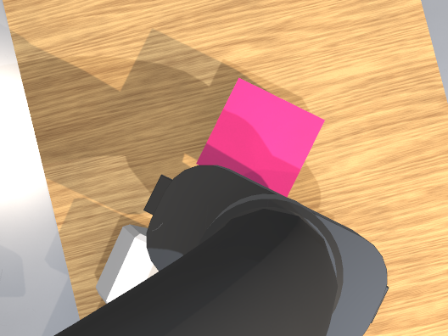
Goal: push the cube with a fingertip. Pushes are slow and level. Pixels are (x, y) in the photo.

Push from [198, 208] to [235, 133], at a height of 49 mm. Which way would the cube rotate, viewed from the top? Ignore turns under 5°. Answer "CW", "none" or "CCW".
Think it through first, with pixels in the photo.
In the photo, it goes mostly up.
The center of mass is at [260, 143].
The push's line passes left of the center of mass.
Pushing up, left of the center of mass, turns it clockwise.
Answer: CW
